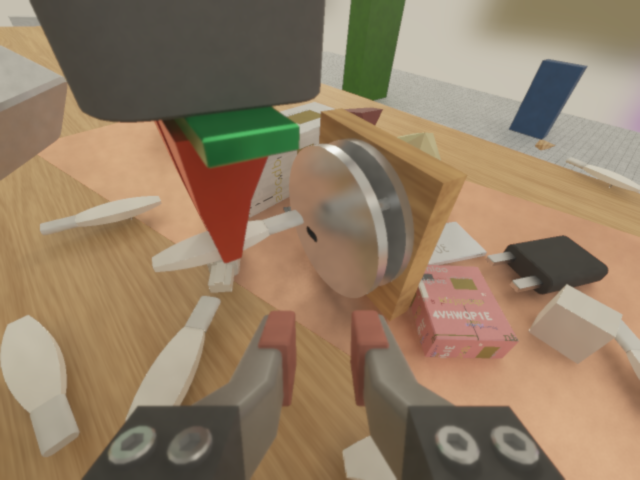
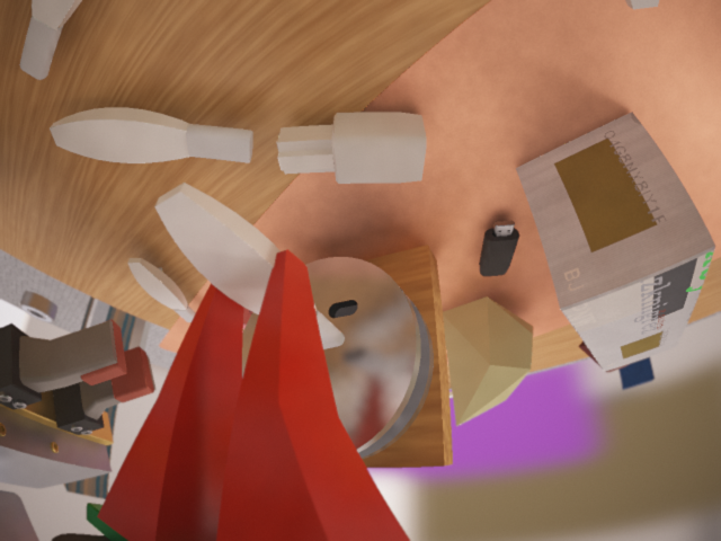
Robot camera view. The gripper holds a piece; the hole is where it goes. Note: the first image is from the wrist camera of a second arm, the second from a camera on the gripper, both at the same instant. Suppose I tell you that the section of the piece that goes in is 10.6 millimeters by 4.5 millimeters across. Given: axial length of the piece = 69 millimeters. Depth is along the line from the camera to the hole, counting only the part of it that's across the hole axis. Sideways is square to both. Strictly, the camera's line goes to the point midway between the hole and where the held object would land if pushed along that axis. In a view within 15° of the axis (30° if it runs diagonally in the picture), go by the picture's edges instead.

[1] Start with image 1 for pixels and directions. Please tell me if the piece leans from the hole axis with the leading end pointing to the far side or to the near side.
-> Near side
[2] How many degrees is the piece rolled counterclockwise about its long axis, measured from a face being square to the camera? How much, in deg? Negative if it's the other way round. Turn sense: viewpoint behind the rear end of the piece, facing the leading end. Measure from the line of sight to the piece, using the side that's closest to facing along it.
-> -35
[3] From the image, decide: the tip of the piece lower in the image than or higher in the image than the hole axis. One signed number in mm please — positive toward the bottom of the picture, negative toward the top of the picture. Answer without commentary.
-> -11.0
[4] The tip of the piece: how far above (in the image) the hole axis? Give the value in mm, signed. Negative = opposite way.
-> 11.0
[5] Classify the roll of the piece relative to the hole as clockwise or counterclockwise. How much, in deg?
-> Counterclockwise, 6 degrees
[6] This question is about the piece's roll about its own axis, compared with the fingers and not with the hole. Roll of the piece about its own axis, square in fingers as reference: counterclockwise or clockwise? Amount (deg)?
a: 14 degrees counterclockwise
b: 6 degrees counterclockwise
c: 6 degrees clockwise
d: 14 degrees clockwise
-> b
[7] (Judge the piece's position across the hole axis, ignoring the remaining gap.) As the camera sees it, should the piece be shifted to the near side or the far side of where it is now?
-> the far side
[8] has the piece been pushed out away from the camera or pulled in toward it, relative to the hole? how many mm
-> pulled in toward the camera, 9.9 mm
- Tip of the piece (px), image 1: (299, 216)
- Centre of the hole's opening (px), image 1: (311, 234)
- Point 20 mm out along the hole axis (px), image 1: (279, 246)
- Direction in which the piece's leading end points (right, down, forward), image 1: [0.88, -0.33, 0.35]
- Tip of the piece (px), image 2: (330, 341)
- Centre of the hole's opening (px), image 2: (342, 308)
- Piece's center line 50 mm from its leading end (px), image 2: (227, 251)
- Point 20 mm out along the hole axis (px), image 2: (311, 284)
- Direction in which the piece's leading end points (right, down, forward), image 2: [0.37, 0.54, 0.76]
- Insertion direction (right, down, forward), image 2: [0.44, 0.46, 0.77]
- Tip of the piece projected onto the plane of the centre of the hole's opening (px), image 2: (342, 348)
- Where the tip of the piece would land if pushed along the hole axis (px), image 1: (312, 212)
